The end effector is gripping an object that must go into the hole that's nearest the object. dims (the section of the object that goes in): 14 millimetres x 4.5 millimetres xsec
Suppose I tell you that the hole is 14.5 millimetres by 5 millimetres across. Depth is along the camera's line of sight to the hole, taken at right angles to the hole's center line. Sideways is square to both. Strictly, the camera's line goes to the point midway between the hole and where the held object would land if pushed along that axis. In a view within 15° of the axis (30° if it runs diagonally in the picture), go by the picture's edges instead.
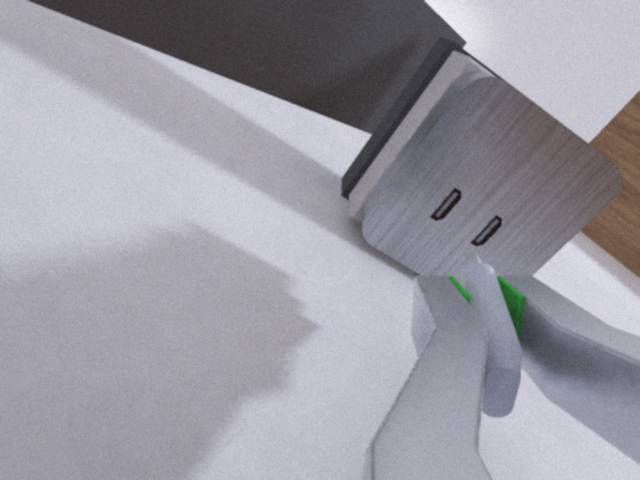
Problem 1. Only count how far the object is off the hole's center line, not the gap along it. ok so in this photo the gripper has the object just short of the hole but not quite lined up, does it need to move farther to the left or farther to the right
farther to the right
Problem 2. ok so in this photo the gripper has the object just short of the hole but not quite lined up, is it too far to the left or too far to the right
too far to the left
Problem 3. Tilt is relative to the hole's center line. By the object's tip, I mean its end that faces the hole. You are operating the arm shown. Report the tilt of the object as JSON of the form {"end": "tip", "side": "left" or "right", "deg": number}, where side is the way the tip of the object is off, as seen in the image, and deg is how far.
{"end": "tip", "side": "right", "deg": 5.5}
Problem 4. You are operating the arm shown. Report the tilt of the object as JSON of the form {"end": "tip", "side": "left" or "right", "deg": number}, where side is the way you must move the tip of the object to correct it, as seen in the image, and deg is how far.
{"end": "tip", "side": "left", "deg": 5.5}
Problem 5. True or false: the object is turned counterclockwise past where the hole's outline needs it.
True
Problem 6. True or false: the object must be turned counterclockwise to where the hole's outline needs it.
False
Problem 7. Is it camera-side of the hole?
No.
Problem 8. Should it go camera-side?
Yes.
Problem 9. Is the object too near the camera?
No
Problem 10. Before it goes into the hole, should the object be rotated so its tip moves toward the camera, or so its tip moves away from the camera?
It should be rotated so its tip moves toward the camera.
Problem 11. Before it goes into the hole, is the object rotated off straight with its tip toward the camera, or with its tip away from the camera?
It's rotated with its tip away from the camera.
